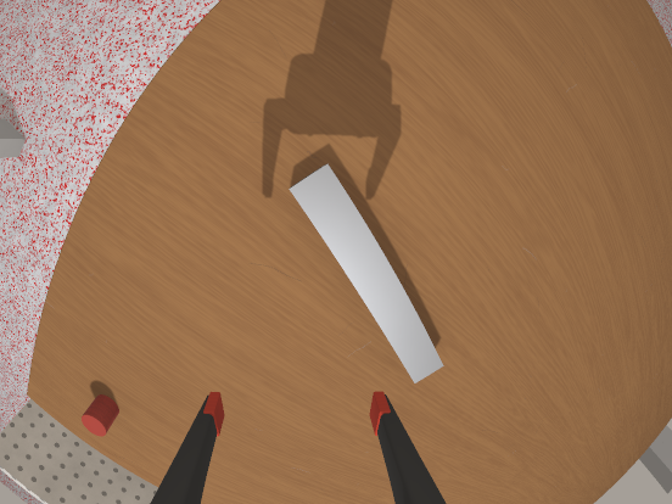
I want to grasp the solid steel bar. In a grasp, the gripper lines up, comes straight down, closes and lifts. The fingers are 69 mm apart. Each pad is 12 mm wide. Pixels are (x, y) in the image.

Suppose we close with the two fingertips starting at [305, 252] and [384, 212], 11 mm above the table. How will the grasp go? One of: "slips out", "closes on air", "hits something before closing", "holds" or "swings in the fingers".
swings in the fingers
